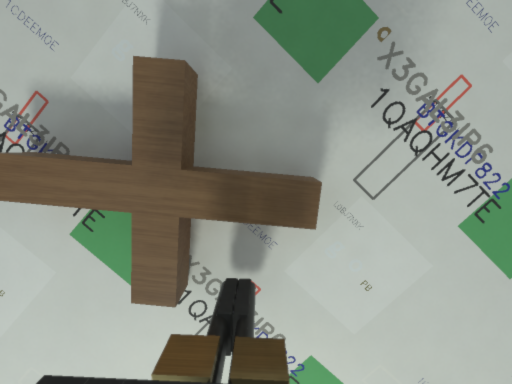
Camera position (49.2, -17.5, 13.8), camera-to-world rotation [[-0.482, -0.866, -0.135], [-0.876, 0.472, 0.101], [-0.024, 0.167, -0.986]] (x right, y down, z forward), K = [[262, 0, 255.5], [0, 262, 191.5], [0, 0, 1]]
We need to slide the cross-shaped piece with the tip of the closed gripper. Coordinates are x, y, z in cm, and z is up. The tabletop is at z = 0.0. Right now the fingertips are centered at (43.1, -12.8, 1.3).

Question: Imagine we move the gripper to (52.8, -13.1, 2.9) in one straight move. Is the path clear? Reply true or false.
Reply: false

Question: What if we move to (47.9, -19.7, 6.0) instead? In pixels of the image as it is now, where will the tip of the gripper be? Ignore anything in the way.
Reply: (349, 150)

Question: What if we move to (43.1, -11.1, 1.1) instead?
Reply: (211, 307)
